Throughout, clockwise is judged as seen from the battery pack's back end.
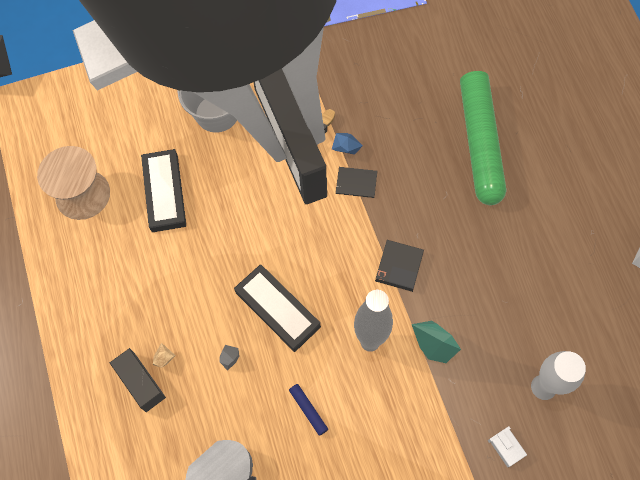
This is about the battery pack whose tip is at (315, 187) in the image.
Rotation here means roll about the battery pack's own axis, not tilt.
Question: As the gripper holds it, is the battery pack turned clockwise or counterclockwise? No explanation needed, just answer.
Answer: counterclockwise
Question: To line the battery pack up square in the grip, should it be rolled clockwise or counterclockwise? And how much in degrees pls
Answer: clockwise, 10.0 degrees
